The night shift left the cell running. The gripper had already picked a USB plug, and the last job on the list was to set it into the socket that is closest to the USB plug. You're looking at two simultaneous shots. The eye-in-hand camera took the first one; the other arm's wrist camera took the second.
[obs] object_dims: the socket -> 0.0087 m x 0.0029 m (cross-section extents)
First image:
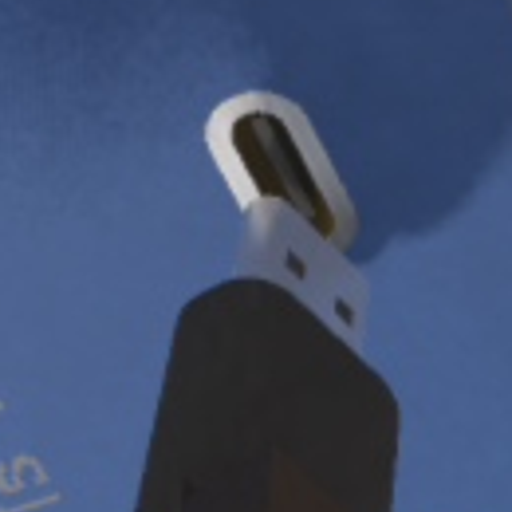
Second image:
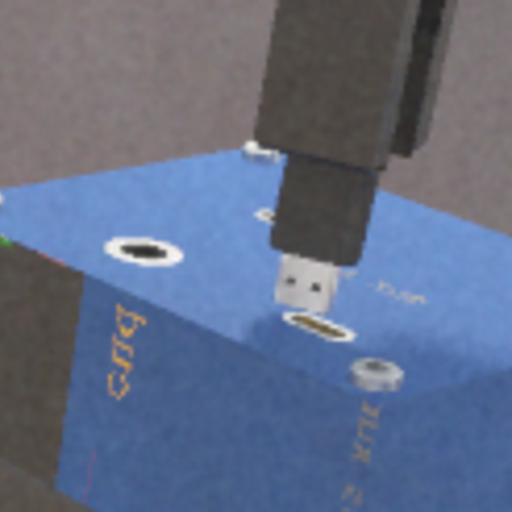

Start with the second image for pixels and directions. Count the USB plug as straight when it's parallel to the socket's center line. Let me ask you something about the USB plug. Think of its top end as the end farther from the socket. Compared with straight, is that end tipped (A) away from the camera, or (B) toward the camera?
A
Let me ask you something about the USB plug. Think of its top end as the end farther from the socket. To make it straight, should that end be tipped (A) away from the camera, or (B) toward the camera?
B
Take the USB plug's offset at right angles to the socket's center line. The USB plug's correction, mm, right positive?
2.6 mm
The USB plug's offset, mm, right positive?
-2.6 mm
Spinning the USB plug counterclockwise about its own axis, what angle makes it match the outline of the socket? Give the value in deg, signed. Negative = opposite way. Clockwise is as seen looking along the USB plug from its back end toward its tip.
-16.2
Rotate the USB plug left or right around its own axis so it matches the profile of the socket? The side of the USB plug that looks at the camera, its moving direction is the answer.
left
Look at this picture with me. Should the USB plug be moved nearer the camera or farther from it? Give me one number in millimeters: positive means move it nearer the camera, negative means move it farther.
+1.9 mm
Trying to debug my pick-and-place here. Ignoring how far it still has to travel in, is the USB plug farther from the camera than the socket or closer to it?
Farther
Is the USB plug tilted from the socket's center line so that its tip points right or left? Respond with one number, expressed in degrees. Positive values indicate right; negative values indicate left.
-1.3
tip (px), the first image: (308, 246)
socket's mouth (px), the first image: (282, 178)
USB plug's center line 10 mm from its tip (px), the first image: (282, 415)
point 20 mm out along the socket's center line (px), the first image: (256, 509)
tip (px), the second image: (301, 307)
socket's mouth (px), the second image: (318, 326)
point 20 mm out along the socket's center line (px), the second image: (347, 178)
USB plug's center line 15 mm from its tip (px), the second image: (326, 195)
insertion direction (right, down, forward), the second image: [-0.08, 0.87, 0.49]
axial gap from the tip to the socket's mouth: 1.5 mm
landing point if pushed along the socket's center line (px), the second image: (299, 318)
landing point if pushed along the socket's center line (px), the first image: (309, 225)
